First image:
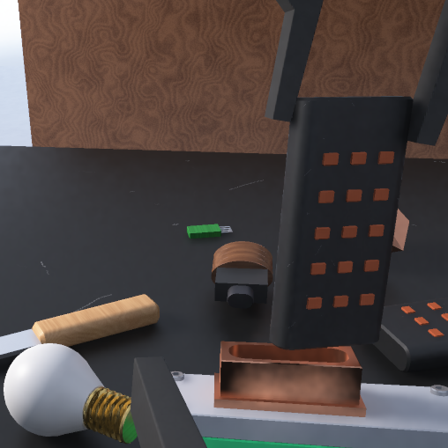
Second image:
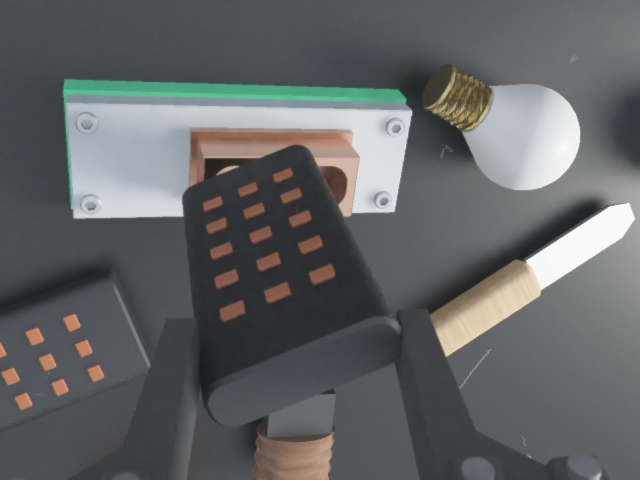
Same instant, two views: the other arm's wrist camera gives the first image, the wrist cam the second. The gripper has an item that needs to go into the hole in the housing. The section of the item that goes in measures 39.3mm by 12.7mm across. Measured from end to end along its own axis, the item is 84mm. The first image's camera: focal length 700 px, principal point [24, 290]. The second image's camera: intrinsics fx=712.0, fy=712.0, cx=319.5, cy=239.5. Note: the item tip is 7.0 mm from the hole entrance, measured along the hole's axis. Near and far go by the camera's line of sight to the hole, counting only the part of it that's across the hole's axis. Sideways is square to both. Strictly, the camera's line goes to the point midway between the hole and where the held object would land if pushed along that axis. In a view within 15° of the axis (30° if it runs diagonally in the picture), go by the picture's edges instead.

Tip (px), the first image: [323, 341]
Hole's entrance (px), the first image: [287, 353]
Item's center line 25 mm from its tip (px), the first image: [331, 273]
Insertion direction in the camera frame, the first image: [0.05, 0.96, 0.28]
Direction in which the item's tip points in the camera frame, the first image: [0.01, 0.96, 0.28]
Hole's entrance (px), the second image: [281, 188]
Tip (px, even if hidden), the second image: [249, 182]
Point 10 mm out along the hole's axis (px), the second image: [288, 203]
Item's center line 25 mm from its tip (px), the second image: [261, 224]
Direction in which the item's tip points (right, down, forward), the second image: [-0.21, -0.50, 0.84]
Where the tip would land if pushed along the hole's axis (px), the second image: [245, 172]
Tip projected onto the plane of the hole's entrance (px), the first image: [322, 360]

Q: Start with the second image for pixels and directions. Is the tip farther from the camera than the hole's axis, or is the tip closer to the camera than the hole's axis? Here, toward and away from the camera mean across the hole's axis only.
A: Closer

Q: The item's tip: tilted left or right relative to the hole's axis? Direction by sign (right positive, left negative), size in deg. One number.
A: +2.3

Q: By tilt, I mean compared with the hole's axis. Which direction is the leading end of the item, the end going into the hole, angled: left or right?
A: right

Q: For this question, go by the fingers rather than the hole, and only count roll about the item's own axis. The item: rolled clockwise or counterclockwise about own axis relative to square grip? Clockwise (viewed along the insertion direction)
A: Counterclockwise

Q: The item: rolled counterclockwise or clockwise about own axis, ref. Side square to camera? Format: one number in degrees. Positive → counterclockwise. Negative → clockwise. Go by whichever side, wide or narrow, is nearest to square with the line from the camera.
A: +6.7

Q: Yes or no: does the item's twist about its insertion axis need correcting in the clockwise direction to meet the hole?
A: Yes

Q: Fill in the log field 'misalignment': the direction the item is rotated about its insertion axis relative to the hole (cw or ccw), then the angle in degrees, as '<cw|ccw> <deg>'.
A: ccw 25.1
